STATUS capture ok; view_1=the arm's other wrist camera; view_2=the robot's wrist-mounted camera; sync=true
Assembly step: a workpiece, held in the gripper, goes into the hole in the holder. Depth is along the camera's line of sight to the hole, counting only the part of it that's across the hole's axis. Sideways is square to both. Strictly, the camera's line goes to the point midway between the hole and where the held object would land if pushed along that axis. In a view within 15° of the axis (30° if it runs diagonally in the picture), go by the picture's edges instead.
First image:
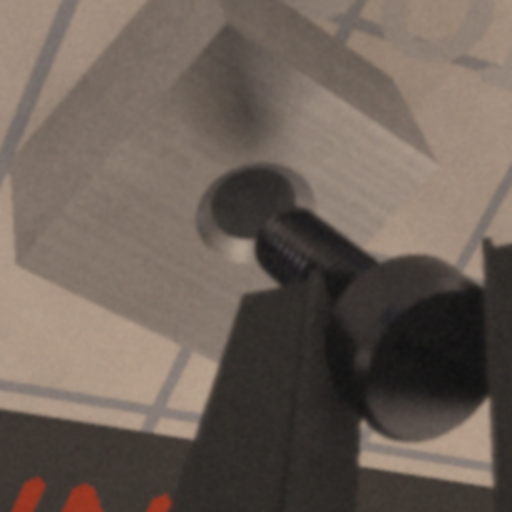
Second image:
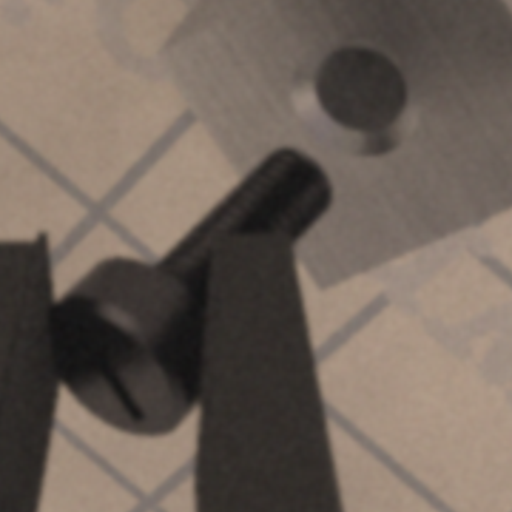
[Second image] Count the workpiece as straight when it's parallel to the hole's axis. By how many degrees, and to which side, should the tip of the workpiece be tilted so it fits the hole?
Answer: 11° to the left
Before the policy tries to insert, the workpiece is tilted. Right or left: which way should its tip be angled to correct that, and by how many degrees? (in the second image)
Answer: Left, 11 degrees
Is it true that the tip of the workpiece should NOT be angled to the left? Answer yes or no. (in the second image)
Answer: no
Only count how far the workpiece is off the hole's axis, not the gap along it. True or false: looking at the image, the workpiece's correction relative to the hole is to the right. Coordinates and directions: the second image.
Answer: True
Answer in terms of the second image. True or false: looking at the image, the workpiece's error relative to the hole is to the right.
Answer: False
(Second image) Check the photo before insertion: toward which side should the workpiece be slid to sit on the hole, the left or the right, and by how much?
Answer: The right, 1 mm
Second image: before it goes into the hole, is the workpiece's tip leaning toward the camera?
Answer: yes
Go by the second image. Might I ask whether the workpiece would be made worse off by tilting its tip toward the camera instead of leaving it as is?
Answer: Yes
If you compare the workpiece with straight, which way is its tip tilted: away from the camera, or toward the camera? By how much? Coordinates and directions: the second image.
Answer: Toward the camera, 14 degrees
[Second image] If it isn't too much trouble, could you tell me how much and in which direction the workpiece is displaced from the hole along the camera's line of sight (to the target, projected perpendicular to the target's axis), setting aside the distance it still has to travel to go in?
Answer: 4 mm away from the camera
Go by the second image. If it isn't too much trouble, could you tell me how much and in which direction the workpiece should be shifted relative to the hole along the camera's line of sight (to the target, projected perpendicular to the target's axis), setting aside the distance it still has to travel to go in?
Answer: 4 mm toward the camera
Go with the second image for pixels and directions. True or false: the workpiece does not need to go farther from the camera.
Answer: True
